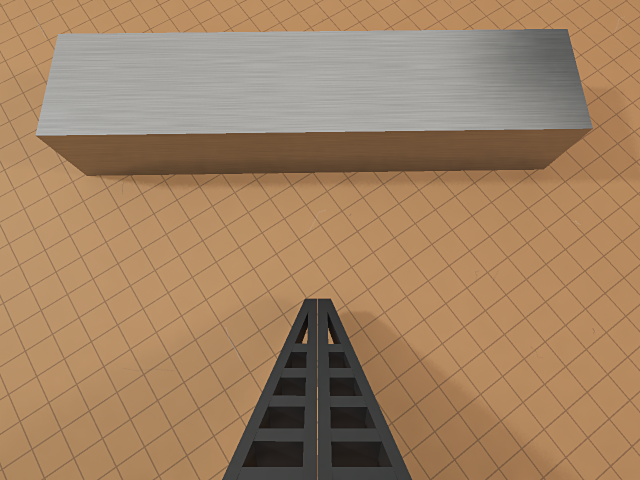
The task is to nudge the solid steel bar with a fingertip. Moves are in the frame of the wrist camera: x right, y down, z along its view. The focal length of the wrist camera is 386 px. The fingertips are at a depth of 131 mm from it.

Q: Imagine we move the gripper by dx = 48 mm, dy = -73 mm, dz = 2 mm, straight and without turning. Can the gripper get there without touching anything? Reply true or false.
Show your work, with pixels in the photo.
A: Path of the gripper's tip: [317, 304] to [458, 89]
Height above the table: 10 mm to 30 mm
After 67 mm, a finger hits the solid steel bar at [417, 133].
Answer: false
